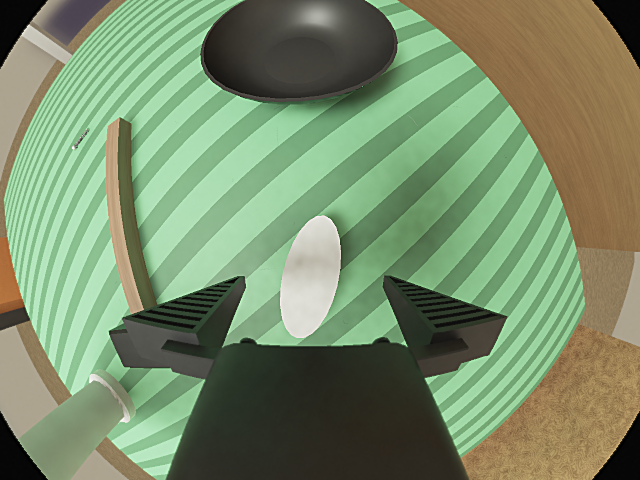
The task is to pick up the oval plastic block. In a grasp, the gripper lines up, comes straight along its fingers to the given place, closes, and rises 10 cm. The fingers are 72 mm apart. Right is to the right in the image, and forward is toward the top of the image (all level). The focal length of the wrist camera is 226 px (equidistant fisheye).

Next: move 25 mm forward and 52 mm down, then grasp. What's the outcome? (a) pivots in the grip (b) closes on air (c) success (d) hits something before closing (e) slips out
c

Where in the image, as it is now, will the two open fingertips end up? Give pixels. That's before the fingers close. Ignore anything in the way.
(264, 233) and (362, 233)

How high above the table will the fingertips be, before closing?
16 mm

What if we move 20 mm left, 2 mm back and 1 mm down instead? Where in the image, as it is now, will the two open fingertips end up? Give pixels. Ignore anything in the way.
(212, 282) and (344, 284)

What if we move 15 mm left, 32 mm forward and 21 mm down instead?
(231, 222) and (350, 221)
